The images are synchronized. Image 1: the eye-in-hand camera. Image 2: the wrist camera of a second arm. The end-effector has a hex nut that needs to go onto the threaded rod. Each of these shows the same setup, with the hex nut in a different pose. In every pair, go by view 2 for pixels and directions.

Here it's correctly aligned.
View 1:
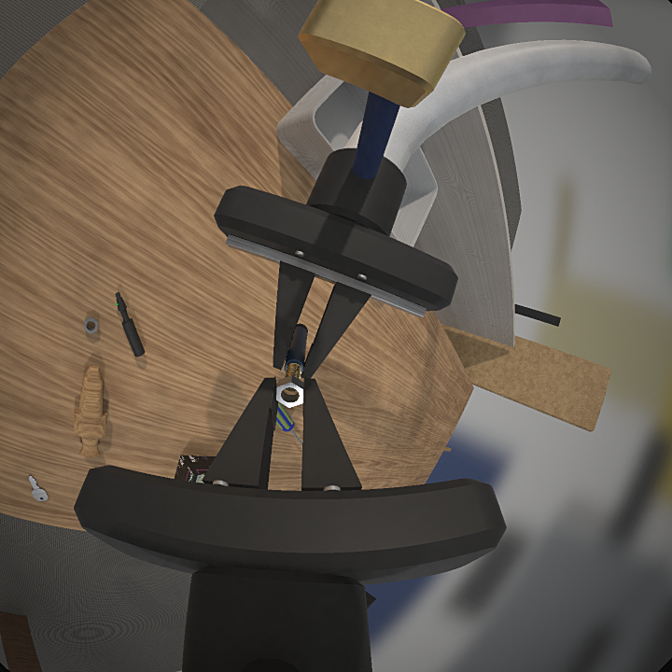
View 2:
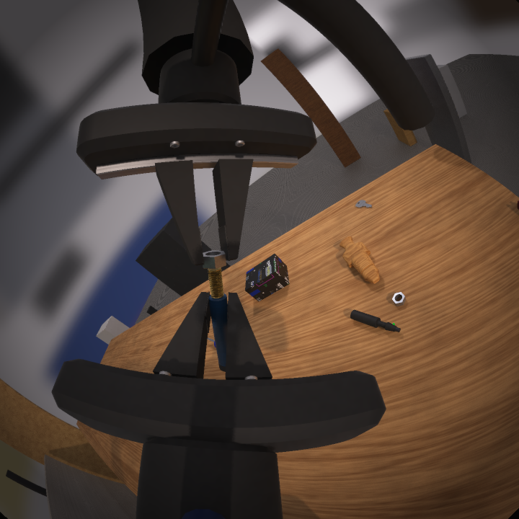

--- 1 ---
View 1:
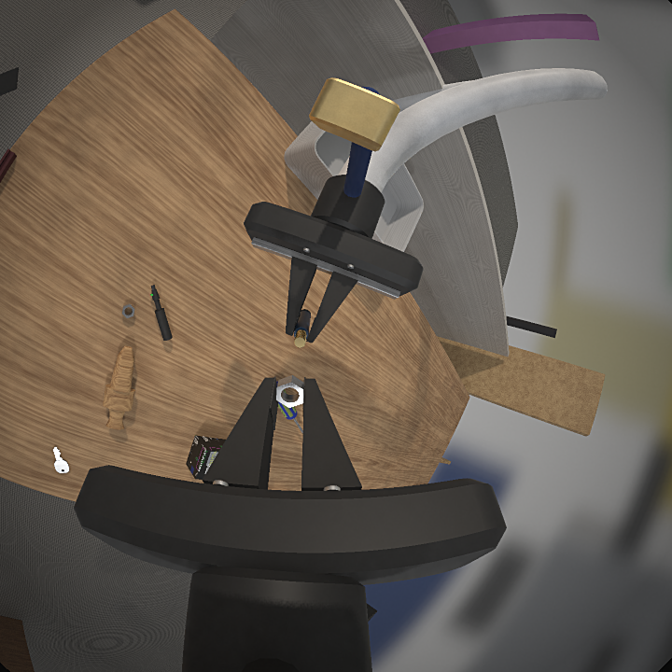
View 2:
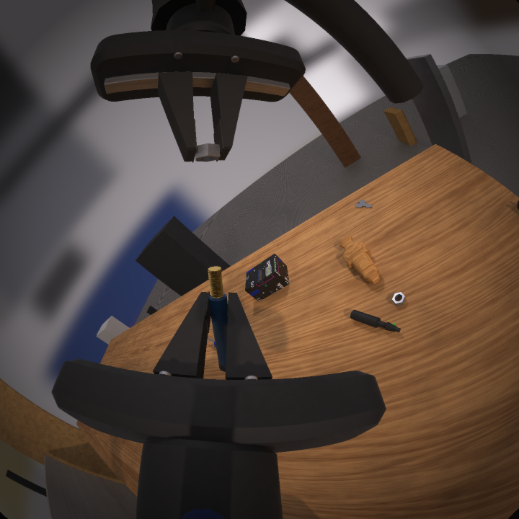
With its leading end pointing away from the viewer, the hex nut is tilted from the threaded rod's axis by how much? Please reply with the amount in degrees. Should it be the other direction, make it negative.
-4
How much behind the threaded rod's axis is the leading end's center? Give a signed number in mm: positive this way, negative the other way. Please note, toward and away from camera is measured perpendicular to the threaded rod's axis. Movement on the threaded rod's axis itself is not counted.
1.6
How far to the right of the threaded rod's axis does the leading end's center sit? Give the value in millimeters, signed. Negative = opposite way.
0.3
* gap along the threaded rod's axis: 60.6 mm

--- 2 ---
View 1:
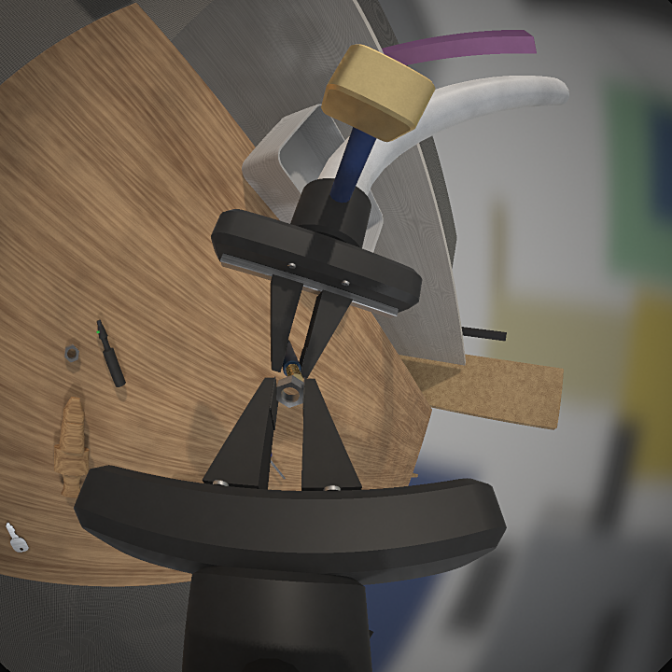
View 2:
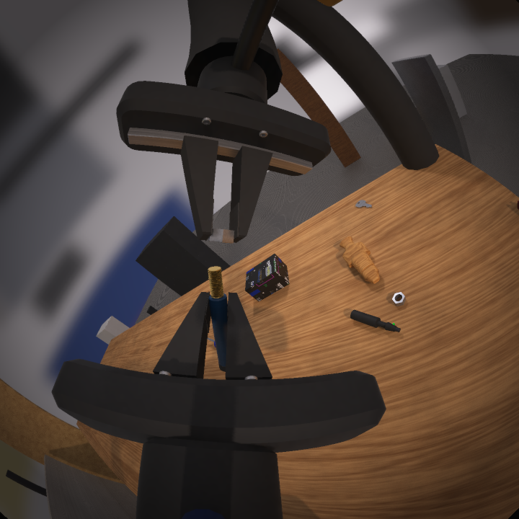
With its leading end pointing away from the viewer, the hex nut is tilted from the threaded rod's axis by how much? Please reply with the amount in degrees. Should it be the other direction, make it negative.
-11
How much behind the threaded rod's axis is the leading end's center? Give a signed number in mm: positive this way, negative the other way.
-1.6
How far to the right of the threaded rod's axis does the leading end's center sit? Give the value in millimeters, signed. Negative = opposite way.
4.7
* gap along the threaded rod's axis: 15.0 mm
